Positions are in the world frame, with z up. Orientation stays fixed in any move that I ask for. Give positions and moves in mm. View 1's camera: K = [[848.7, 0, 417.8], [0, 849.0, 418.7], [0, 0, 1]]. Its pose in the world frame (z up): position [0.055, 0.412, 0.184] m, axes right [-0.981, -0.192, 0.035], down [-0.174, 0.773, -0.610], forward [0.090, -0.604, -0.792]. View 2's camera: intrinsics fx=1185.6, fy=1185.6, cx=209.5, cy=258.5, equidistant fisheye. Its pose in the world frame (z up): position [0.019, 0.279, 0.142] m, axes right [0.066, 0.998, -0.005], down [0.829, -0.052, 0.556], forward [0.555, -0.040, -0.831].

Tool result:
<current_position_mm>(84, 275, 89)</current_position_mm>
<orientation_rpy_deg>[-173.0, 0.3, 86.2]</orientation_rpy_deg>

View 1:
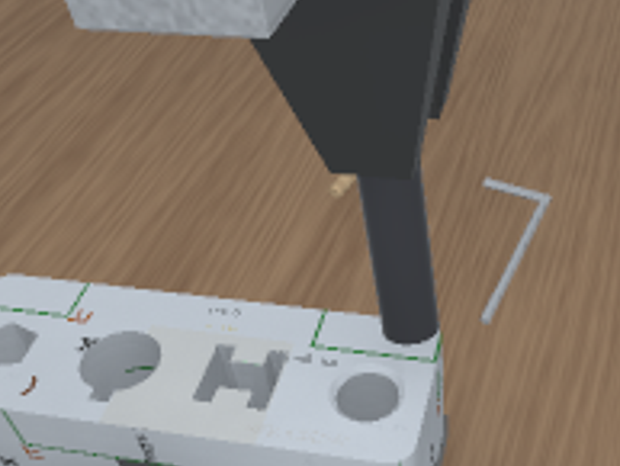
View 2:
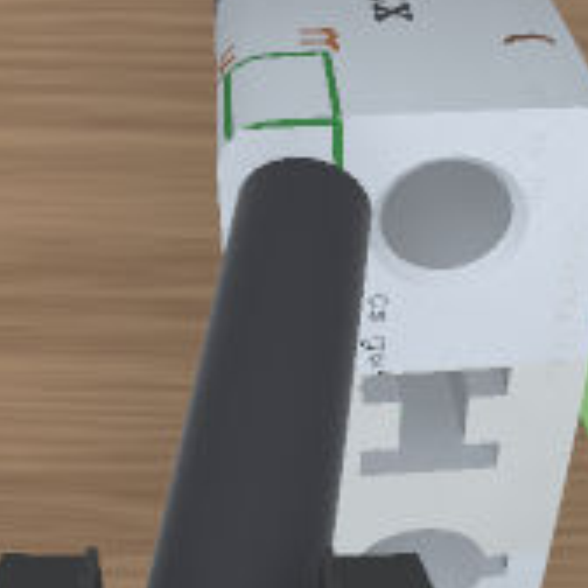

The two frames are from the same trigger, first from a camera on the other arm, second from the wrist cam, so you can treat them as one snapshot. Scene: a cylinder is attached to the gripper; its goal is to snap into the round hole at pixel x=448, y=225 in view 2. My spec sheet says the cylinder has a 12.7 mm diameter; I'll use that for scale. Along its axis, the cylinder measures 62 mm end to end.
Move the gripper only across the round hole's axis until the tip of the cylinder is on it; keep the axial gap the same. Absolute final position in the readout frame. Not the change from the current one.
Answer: (91, 290, 89)
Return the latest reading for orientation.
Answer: [-173.0, 0.3, 86.2]
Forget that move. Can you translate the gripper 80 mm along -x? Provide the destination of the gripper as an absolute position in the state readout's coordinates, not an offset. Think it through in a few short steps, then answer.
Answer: Now at (84, 275, 89)
Move by (-80, 0, 0)
x: 84 - 80 = 4
y: 275 + 0 = 275
z: 89 + 0 = 89
=> (4, 275, 89)
